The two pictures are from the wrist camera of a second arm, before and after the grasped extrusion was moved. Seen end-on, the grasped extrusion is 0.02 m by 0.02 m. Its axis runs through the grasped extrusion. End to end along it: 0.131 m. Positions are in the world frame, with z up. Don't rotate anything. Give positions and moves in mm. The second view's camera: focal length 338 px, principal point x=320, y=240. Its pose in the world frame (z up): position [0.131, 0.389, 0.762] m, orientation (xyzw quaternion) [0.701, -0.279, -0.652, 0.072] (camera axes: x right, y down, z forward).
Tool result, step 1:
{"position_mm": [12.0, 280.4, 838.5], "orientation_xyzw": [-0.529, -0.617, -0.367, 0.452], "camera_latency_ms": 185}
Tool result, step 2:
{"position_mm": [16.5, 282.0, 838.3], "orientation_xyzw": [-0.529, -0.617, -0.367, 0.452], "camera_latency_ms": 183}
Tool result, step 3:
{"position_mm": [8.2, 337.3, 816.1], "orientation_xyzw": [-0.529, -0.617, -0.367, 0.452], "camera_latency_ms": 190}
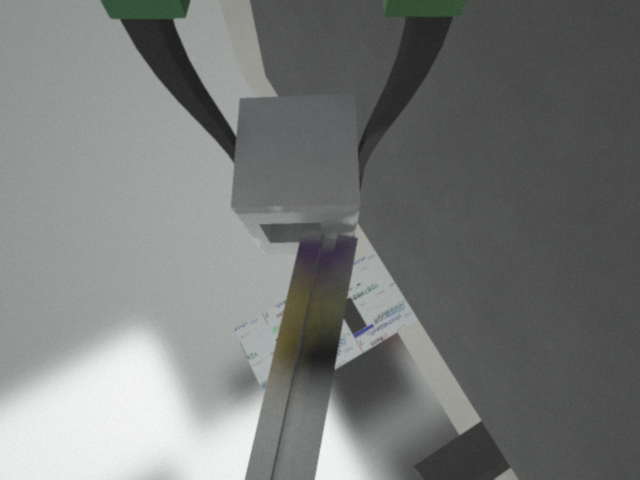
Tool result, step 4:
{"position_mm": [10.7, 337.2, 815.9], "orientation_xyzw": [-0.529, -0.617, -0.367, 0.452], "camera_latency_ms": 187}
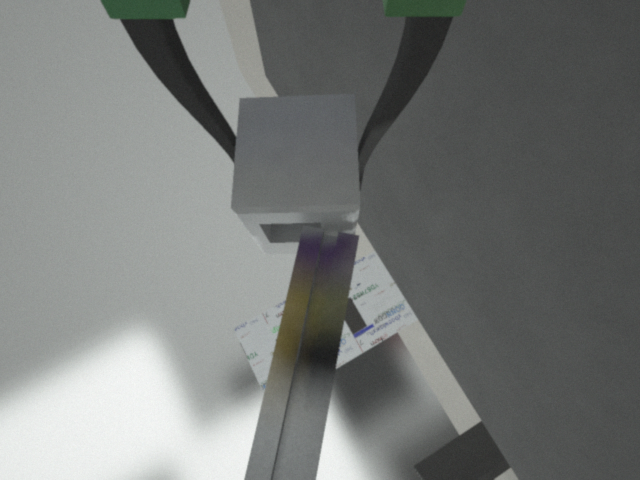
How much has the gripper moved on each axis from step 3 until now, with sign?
[2.5, -0.1, -0.2]

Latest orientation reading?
[-0.529, -0.617, -0.367, 0.452]

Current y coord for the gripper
337.2
